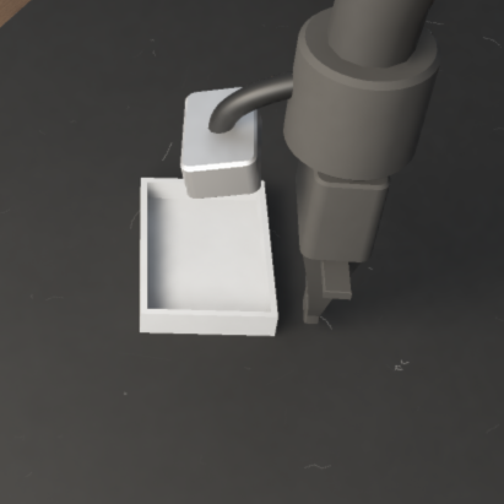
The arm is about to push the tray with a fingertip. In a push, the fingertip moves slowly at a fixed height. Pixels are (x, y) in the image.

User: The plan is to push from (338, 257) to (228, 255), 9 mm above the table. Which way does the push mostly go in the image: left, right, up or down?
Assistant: left

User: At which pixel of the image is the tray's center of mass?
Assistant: (204, 256)

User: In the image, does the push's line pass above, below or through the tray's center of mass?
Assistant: Through it

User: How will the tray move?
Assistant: It slides along with almost no turn.
